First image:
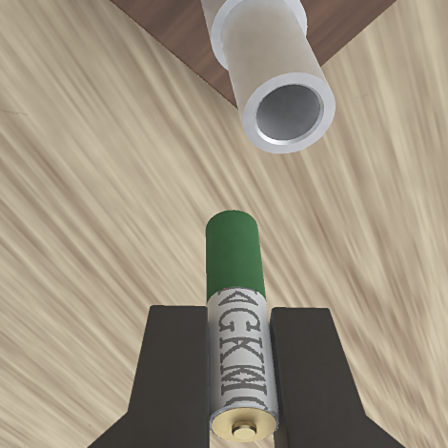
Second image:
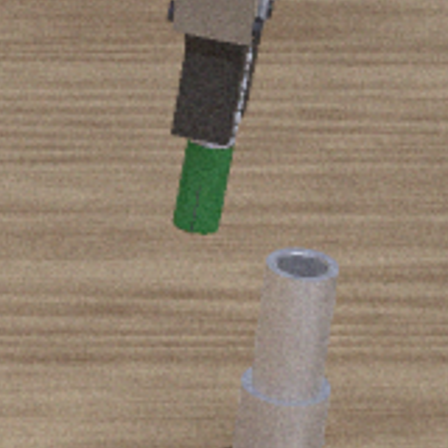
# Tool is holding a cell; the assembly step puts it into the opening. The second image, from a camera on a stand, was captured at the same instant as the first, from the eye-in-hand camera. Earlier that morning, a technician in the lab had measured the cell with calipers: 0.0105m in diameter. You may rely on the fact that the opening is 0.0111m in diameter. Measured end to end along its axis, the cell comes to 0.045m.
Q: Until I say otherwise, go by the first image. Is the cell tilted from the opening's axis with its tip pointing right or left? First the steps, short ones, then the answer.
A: Tip at [231, 229]
30 mm back along its center line: [239, 348]
If it were straight, that would be at [256, 353]
The difference has a component of 14.4 px left
At about 6.08 px/mm, that's 14.4 / 6.08 = 2.4 mm
Its tail end leans asin(2.4 / 30) = 5° that way, so its tip points right
So: Right
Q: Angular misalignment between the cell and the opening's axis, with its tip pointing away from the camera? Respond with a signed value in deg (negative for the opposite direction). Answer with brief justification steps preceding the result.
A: Tip at [231, 229]
30 mm back along its center line: [239, 348]
If it were straight, that would be at [256, 353]
The difference has a component of 7.9 px toward the camera
At about 3.48 px/mm, that's 7.9 / 3.48 = 2.3 mm
Its tail end leans asin(2.3 / 30) = 4° that way, so its tip points away from the camera
So: 4
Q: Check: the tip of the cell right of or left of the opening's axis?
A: Left
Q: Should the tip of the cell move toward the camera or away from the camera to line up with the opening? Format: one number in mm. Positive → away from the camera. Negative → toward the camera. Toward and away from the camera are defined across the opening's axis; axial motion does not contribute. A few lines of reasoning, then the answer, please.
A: The first image: tip at [231, 229], opening at [288, 115]
The second image: tip at [195, 226], opening at [302, 264]
Let g be the gap along the axis, d the offset away from the first image's camera, and s the offset to the right in the first image
s ≈ -15.4 mm
In the first image it looks 16.5 mm out along the axis: 0.58 g + 0.81 d + 0.1 s = 16.5
In the second image it looks 5.3 mm out along the axis: 0.9 g - 0.09 d - 0.44 s = 5.3
Solving: g = 0.5 mm, d = 21.9 mm
So: -21.9
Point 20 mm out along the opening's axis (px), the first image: [316, 190]
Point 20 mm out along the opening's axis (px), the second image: [313, 182]
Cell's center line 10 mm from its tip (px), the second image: [202, 185]
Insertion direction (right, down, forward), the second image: [-0.04, 0.88, 0.47]
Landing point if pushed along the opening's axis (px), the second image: [194, 229]
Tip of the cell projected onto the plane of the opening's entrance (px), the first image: [231, 226]
